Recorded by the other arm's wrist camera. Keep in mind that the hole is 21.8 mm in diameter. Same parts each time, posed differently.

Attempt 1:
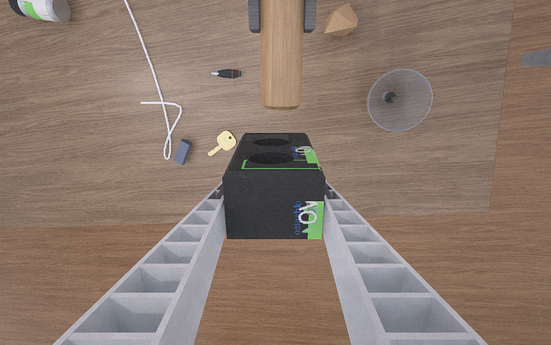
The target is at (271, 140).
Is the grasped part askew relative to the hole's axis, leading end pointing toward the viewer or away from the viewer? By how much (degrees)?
0°

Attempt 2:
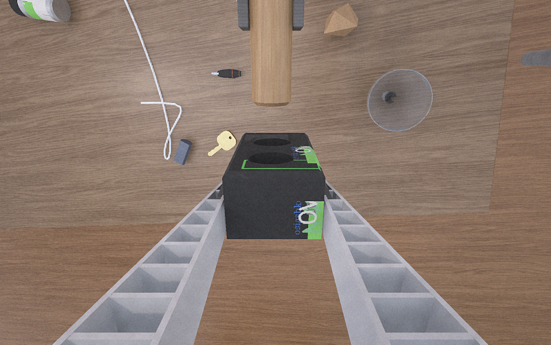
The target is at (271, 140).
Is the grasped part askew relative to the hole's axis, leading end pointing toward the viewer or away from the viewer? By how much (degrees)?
0°

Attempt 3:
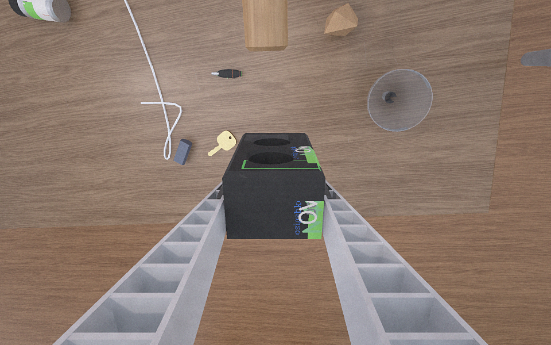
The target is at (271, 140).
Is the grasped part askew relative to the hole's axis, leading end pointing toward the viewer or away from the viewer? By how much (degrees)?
Away, 4°

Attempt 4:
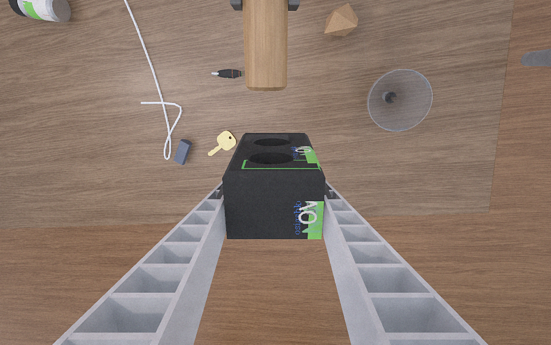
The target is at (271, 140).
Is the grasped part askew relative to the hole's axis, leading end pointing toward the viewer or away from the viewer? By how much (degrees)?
0°

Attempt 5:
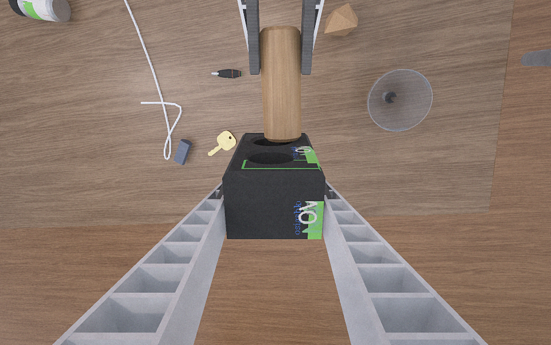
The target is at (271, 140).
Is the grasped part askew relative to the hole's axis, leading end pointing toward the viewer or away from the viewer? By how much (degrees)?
Toward, 2°

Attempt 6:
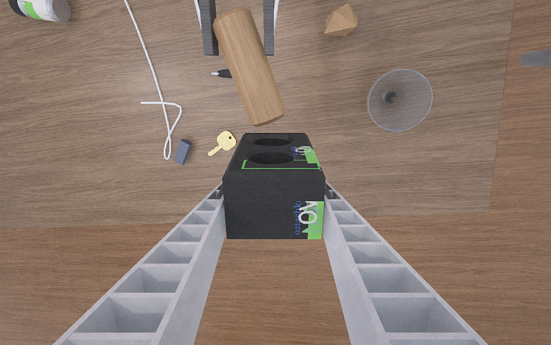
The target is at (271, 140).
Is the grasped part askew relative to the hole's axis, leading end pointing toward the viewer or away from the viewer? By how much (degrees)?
Toward, 2°

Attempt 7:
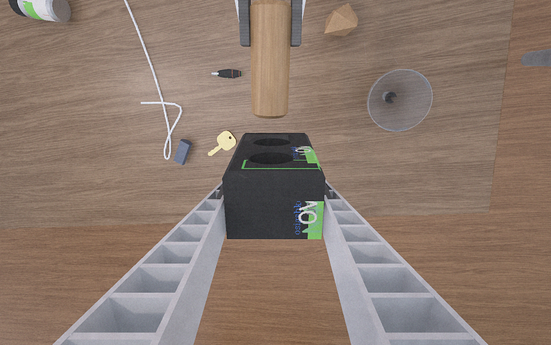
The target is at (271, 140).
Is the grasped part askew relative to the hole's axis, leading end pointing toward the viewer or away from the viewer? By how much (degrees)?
Away, 3°

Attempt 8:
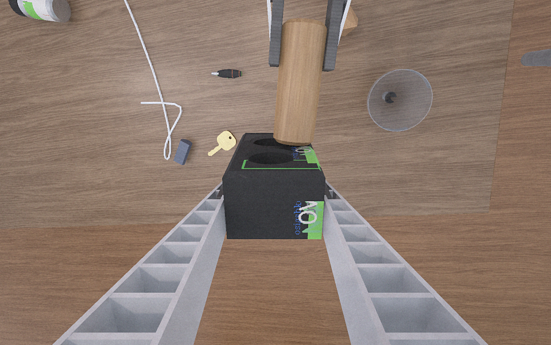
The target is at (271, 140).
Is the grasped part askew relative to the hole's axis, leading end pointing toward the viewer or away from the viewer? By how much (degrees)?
Toward, 4°
